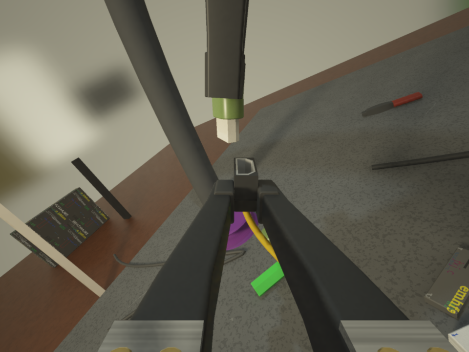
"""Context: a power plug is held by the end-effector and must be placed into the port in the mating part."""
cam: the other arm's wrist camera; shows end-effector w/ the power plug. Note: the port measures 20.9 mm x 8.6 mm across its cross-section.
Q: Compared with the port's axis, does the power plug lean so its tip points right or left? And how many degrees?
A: 1.9 degrees right
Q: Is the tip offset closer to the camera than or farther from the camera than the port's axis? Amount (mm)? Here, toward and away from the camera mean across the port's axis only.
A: 17.8 mm farther
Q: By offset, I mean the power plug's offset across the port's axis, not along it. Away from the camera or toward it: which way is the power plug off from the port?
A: away
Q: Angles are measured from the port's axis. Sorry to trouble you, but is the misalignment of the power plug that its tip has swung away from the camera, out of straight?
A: No
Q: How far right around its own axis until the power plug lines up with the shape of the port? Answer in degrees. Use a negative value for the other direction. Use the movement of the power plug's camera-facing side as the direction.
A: -21.4
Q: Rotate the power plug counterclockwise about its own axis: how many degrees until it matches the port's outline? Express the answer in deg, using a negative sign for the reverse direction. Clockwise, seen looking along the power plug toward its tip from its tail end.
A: -21.4
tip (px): [228, 139]
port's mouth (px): [245, 165]
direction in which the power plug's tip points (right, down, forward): [0.03, 0.93, 0.37]
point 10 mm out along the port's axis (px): [245, 149]
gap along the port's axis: 10.0 mm
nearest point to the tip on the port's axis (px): [245, 149]
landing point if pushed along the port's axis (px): [228, 154]
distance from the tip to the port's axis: 20.4 mm
